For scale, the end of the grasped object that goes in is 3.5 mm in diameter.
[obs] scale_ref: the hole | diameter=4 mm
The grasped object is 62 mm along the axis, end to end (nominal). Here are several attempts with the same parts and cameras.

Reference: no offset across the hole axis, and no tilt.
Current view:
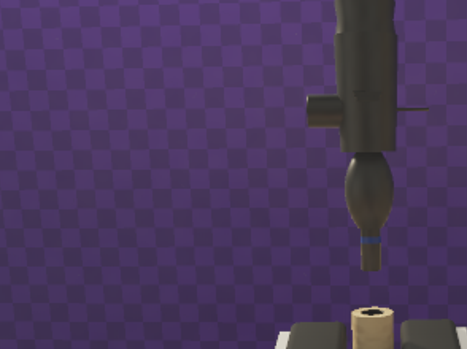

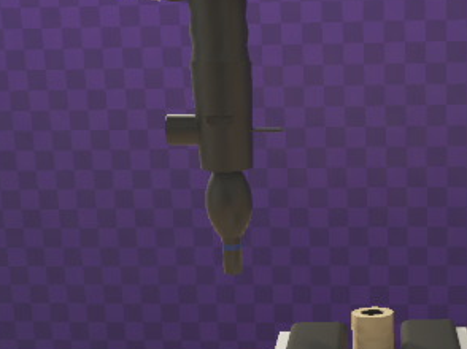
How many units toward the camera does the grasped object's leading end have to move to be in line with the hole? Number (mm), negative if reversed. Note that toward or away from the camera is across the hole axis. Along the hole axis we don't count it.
+17.0

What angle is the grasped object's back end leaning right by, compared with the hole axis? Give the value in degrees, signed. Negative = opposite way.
+1

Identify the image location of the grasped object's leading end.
(233, 272)

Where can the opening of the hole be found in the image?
(372, 312)

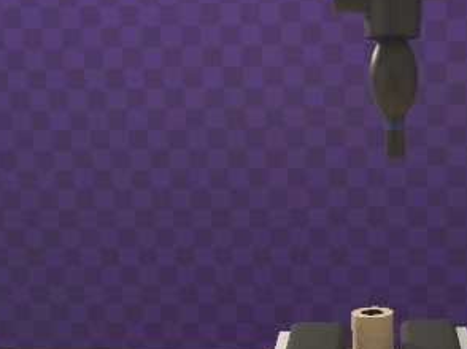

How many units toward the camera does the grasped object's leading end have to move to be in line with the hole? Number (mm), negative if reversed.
+4.6

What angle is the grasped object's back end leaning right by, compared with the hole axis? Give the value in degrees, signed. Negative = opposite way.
0

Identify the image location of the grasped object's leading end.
(395, 157)

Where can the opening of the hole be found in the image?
(372, 312)

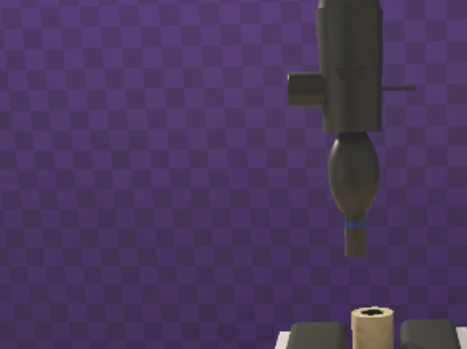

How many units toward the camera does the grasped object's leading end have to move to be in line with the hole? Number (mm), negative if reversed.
-4.3

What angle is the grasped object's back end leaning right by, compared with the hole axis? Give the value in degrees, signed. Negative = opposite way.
0

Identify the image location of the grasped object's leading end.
(356, 255)

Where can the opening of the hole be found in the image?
(372, 312)

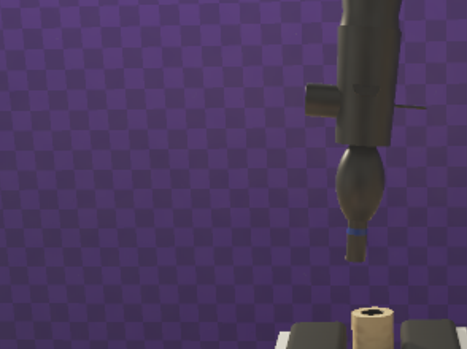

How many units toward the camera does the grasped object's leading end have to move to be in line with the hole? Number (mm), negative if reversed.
+2.6

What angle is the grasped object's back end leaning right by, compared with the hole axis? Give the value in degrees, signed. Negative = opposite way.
+5

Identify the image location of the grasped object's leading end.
(355, 260)

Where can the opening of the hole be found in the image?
(372, 312)

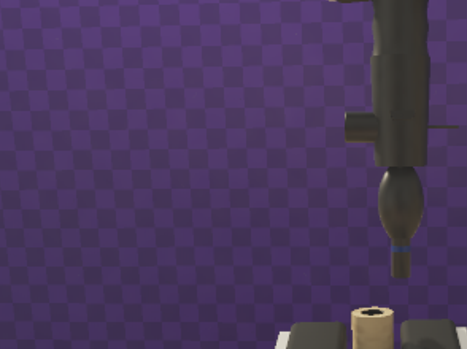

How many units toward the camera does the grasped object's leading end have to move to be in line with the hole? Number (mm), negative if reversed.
+7.3

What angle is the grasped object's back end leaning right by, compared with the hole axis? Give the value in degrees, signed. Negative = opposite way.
+1

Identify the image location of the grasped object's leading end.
(401, 276)

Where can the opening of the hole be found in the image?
(372, 312)

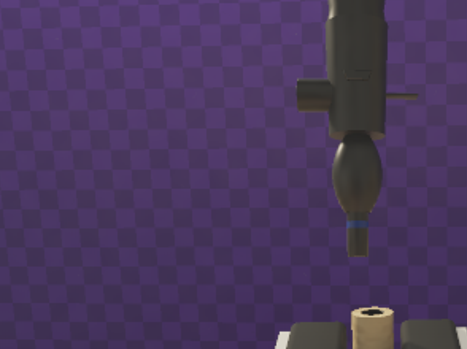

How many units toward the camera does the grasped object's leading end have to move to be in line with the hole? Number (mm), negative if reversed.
-4.1

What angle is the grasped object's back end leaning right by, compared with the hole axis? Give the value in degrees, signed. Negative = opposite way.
+1

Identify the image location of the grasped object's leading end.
(357, 256)

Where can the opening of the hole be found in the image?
(372, 312)

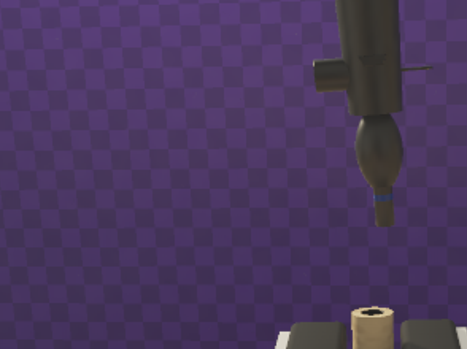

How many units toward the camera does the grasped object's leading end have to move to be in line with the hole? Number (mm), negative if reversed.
+7.4

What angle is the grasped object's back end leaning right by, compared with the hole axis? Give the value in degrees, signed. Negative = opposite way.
-4

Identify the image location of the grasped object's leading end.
(385, 224)

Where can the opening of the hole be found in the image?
(372, 312)
